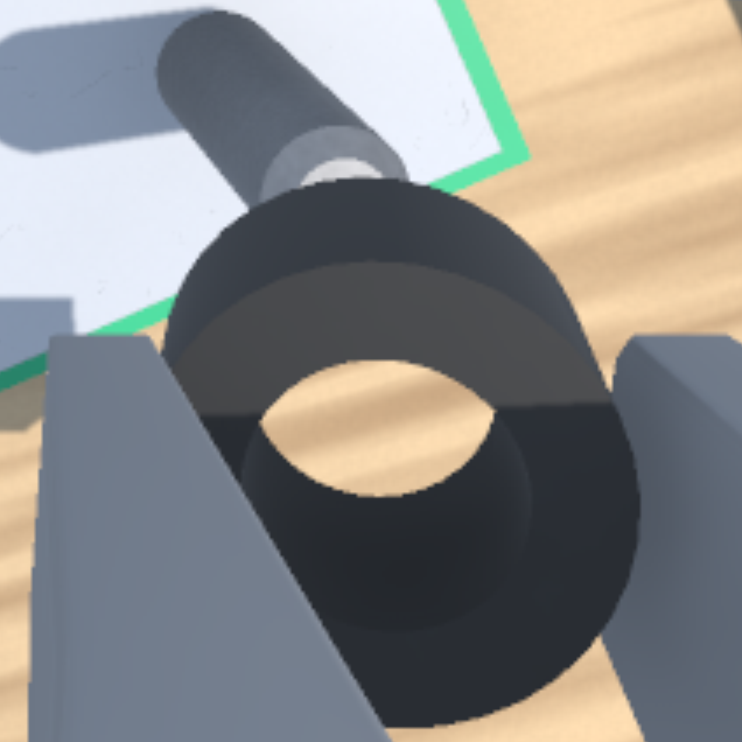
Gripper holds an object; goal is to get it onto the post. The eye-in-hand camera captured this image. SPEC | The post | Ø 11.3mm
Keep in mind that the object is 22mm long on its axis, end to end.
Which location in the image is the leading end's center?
(371, 379)
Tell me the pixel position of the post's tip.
(343, 205)
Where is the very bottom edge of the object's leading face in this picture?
(362, 578)
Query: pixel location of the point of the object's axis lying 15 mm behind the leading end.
(380, 456)
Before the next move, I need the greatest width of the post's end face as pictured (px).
98
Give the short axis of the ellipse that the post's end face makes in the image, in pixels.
92
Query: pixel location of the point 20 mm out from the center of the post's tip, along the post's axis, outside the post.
(424, 292)
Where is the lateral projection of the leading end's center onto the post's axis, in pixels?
(510, 385)
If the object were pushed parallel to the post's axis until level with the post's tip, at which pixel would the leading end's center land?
(231, 200)
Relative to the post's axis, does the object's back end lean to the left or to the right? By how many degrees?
14° left
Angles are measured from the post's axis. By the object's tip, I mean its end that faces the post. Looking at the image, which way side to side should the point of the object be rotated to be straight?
Left
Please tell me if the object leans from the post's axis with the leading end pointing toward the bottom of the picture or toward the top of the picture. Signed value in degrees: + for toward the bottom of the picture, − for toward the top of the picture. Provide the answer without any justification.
4
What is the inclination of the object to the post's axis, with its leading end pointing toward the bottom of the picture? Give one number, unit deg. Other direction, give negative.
4
